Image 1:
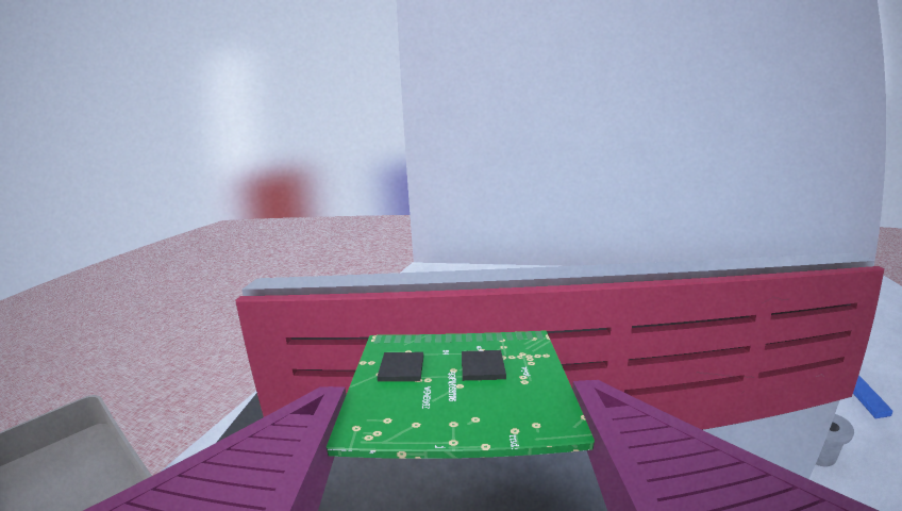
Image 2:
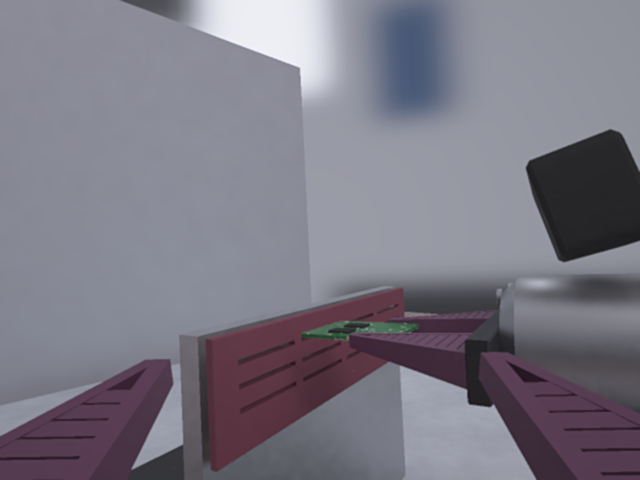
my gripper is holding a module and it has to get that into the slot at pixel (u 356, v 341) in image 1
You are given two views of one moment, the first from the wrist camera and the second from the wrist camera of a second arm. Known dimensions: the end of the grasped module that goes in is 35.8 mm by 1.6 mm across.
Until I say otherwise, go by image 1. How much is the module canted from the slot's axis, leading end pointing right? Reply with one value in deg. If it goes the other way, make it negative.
-2
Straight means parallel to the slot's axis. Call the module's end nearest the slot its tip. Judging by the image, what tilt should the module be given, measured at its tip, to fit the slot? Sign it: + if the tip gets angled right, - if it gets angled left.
2°
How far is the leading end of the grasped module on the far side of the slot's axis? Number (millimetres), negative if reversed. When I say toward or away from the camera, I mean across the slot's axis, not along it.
-13.9
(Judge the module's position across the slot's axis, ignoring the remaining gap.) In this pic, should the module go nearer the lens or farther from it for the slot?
Farther
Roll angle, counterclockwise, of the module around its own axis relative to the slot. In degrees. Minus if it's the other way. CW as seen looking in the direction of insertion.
-1
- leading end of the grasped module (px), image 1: [458, 336]
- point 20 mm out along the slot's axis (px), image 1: [333, 384]
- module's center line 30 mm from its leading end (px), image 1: [460, 424]
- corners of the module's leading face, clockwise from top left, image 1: [370, 334], [545, 330], [545, 337], [370, 341]
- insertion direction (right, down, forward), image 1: [0.05, -0.28, 0.96]
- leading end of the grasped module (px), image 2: [322, 328]
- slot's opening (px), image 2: [268, 351]
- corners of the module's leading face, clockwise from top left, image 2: [300, 333], [340, 320], [340, 324], [300, 337]
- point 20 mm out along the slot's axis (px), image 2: [311, 356]
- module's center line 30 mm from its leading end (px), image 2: [388, 332]
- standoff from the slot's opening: 10.6 mm
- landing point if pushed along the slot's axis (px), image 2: [302, 327]
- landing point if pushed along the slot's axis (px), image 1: [459, 316]
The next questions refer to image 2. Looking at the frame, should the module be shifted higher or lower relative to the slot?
Lower
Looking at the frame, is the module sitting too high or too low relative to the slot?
Too high
